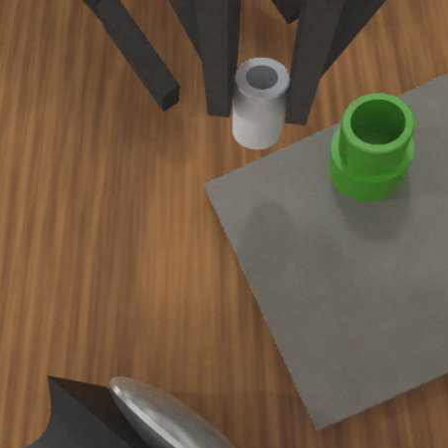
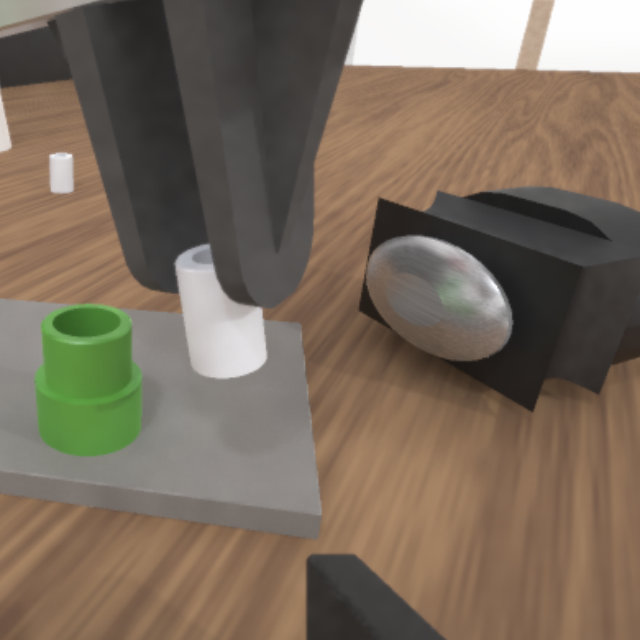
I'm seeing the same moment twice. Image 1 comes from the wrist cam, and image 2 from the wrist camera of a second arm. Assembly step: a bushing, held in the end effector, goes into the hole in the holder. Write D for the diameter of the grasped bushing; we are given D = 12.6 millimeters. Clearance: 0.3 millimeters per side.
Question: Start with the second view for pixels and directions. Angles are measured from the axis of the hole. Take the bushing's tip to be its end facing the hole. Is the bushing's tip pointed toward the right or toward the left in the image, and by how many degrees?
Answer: Toward the right, 10°

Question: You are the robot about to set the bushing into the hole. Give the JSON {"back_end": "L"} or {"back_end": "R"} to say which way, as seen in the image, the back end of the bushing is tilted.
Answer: {"back_end": "L"}

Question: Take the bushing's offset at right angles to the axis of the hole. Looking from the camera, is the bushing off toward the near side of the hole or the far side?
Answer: Near side

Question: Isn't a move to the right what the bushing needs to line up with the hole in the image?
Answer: No

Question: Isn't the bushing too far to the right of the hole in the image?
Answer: Yes
